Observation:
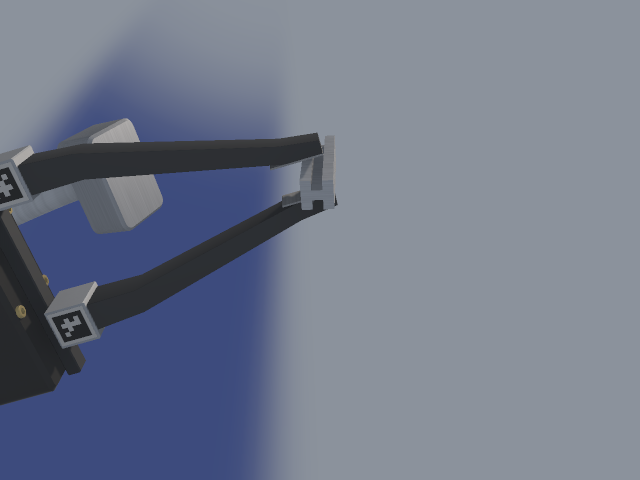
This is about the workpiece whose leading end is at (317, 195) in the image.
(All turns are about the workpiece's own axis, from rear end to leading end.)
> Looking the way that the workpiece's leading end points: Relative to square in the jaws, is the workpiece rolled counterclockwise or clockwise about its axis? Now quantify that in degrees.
Counterclockwise, 13 deg

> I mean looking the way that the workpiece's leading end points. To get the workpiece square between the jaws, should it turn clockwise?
Yes

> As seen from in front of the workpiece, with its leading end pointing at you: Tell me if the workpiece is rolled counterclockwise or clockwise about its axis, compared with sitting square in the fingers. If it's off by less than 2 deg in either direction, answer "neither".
Clockwise
